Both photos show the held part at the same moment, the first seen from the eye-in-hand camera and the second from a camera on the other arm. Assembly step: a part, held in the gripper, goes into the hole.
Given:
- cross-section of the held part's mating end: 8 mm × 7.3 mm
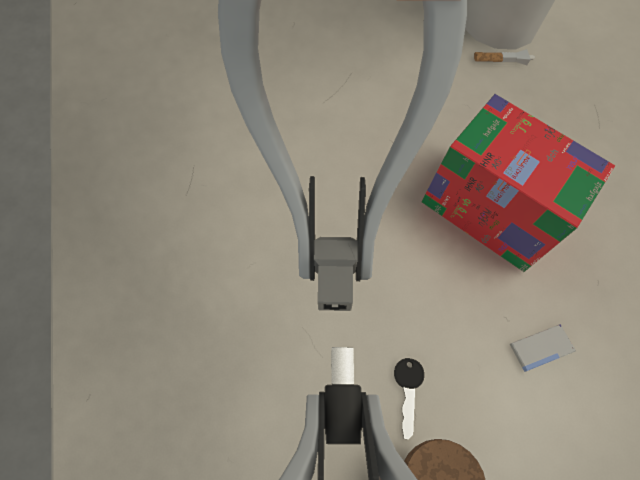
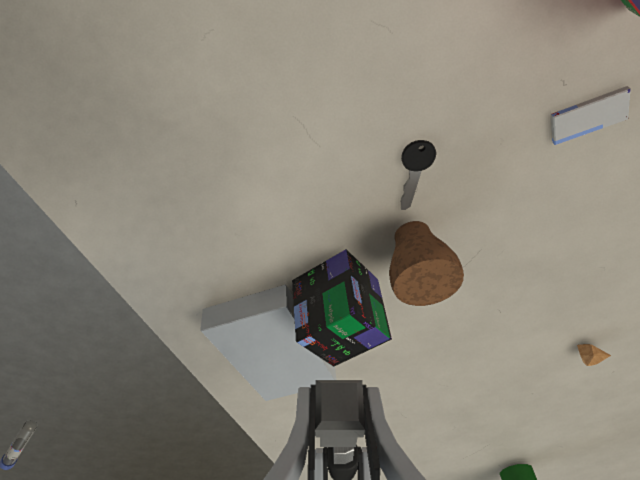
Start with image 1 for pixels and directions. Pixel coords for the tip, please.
(342, 348)

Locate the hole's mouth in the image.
(334, 307)

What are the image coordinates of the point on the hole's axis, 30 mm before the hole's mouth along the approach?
(333, 397)

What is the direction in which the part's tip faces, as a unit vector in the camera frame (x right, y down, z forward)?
[0.01, -0.93, 0.38]

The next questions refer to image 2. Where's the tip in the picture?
(343, 442)

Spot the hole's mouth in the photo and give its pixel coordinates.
(337, 428)

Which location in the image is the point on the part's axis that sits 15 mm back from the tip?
(342, 455)

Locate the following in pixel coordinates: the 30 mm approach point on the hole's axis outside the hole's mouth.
(335, 454)

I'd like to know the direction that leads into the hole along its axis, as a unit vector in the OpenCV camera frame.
[0.00, -0.64, -0.77]

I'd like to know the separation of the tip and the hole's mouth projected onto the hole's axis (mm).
14.3

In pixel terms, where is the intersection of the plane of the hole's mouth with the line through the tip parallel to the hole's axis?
(345, 429)

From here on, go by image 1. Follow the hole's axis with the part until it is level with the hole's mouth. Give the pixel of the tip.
(342, 307)

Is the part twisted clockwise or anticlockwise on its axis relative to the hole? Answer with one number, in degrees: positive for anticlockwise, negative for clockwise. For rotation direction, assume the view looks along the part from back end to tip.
0

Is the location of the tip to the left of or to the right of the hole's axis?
Right

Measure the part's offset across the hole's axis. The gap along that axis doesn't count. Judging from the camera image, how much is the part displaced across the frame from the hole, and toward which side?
2.6 mm toward the right

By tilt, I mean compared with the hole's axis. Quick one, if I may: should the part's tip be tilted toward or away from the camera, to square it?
Toward
